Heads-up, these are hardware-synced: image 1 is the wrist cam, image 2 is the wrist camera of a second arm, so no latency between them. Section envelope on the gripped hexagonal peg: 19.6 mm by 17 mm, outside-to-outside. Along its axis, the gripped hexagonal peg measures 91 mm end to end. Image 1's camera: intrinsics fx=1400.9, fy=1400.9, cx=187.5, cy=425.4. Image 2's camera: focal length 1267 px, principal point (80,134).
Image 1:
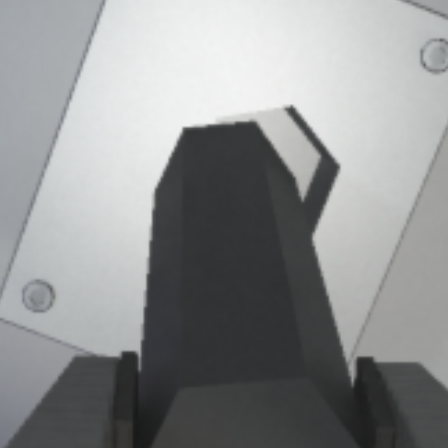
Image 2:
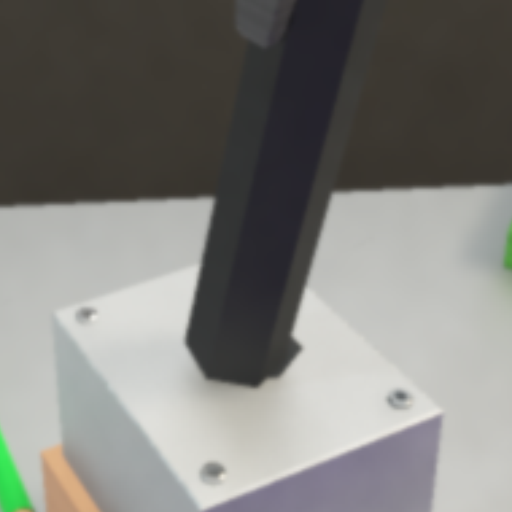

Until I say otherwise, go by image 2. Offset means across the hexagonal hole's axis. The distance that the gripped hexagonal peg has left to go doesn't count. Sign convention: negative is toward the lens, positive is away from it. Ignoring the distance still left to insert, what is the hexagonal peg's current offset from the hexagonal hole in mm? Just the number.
-5

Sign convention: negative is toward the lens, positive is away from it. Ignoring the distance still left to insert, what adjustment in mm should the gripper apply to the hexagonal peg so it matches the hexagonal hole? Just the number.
5

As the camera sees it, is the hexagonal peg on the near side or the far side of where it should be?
the near side

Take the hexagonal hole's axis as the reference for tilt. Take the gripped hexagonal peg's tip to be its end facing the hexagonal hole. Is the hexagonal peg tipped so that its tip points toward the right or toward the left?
Its tip points toward the left.

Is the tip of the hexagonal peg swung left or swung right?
It's swung left.

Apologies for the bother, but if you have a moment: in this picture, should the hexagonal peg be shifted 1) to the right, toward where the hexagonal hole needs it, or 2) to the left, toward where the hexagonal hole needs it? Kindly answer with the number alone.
1

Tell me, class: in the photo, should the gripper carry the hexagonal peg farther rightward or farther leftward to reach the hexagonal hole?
It should carry it farther rightward.

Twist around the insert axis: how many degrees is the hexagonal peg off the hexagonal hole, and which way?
4°, clockwise

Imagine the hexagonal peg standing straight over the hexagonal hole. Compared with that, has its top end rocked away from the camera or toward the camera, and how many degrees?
Toward the camera, 6 degrees.

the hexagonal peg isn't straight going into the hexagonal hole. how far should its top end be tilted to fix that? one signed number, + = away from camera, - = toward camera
+6°
